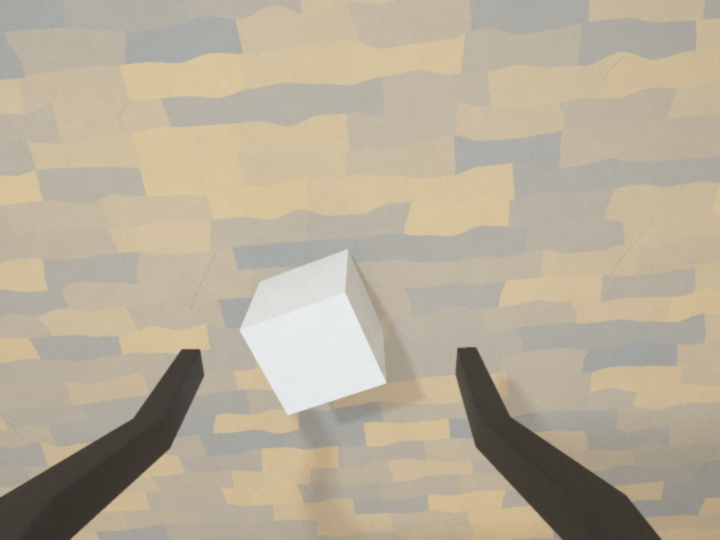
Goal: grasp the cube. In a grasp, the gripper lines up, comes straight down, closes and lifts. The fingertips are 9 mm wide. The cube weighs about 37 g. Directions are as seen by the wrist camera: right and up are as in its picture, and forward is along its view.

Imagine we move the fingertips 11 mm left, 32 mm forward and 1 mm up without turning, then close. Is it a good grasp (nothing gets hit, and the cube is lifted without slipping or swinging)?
Yes

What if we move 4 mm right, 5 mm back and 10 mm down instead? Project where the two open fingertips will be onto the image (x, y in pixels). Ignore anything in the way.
[211, 401] and [473, 399]

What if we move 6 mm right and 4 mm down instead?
[222, 376] and [476, 375]

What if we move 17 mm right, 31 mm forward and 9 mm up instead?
[279, 319] and [488, 318]

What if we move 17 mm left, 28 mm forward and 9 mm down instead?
[177, 376] and [391, 375]

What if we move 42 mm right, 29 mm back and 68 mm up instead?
[347, 86] and [663, 83]

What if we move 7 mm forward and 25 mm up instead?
[209, 275] and [451, 273]
